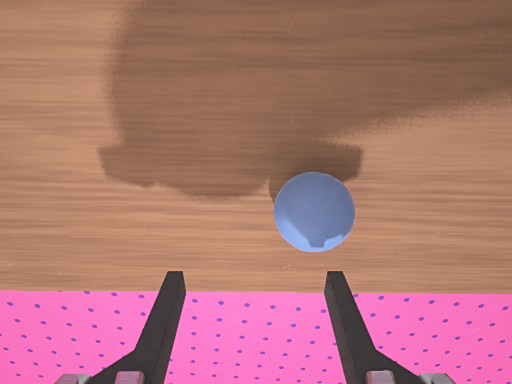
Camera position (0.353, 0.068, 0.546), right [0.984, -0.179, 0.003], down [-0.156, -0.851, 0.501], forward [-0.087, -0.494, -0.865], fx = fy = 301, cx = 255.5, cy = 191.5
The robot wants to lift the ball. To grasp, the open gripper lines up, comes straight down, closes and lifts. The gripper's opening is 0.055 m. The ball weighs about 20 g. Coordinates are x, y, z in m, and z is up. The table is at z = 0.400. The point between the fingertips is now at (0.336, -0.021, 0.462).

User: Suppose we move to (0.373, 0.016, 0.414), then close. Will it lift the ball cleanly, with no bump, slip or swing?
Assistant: No

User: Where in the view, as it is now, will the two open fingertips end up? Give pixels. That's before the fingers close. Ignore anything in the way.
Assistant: (260, 136) and (379, 136)

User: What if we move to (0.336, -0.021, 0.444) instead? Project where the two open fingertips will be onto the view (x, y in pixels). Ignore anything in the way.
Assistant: (193, 250) and (316, 250)

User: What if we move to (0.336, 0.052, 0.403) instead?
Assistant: (162, 65) and (287, 65)

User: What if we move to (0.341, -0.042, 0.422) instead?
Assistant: (220, 252) and (322, 251)

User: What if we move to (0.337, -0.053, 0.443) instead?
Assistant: (211, 299) and (322, 298)

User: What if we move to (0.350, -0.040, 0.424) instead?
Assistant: (235, 249) and (339, 249)

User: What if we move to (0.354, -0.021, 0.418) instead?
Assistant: (234, 213) and (342, 213)

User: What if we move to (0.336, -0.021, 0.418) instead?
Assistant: (200, 217) and (306, 217)
